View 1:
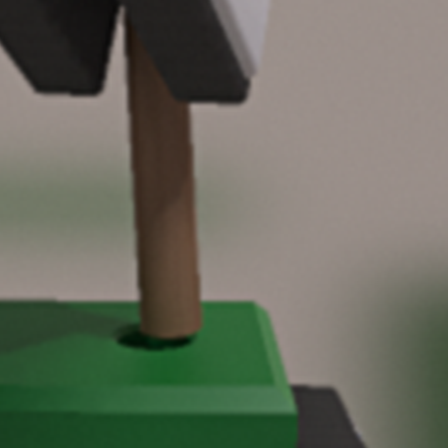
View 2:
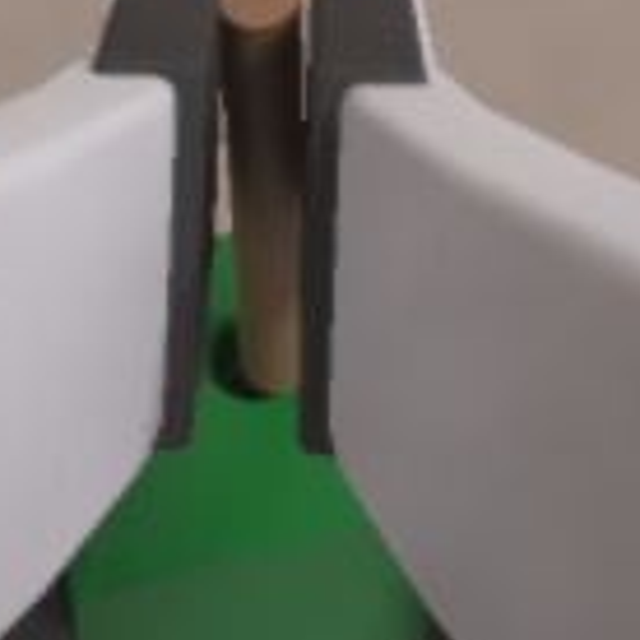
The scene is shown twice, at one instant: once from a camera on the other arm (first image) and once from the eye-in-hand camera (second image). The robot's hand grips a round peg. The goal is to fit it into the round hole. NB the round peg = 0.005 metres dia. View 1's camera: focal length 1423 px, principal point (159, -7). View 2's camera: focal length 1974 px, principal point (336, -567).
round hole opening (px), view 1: (154, 335)
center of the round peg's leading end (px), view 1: (171, 325)
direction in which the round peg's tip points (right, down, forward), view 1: [0.05, 0.99, 0.12]
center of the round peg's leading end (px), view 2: (276, 358)
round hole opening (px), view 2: (252, 355)
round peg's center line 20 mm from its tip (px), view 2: (268, 196)
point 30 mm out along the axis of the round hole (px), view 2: (260, 81)
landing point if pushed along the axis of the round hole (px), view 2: (275, 369)
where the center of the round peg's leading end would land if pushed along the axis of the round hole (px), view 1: (171, 341)
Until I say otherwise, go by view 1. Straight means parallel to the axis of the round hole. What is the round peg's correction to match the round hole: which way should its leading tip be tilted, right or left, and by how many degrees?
Left, 4 degrees
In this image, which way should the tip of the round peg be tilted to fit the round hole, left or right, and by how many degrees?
Left, 4 degrees
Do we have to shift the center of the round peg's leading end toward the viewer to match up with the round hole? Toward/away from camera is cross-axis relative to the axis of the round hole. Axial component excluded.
no
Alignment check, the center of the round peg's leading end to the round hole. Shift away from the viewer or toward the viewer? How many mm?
1.5 mm away
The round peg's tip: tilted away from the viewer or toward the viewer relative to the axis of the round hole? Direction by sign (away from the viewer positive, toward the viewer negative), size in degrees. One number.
2
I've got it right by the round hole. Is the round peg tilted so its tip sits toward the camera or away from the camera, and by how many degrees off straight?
Tip away from the camera, 2°
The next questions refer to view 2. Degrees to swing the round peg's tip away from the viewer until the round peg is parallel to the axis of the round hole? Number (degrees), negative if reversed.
-3
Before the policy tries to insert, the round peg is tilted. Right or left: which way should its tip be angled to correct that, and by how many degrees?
Left, 3 degrees
